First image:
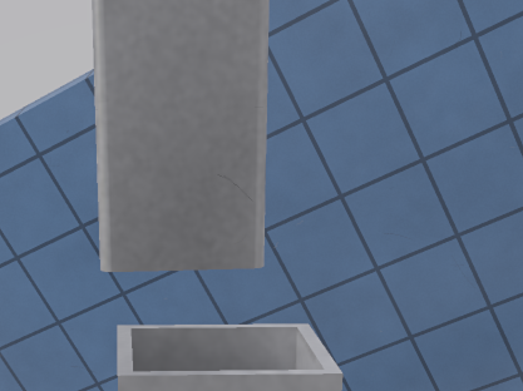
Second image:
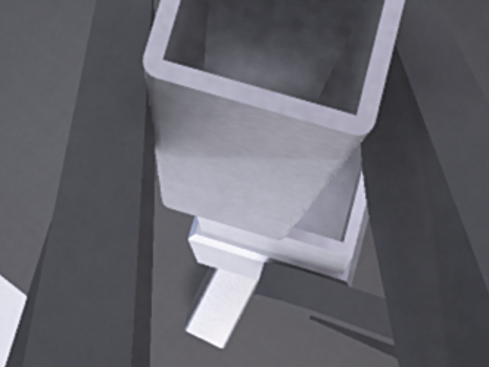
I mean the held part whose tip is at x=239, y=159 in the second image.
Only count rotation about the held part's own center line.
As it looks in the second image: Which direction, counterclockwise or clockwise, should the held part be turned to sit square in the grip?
Counterclockwise
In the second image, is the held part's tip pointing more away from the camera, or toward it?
Away
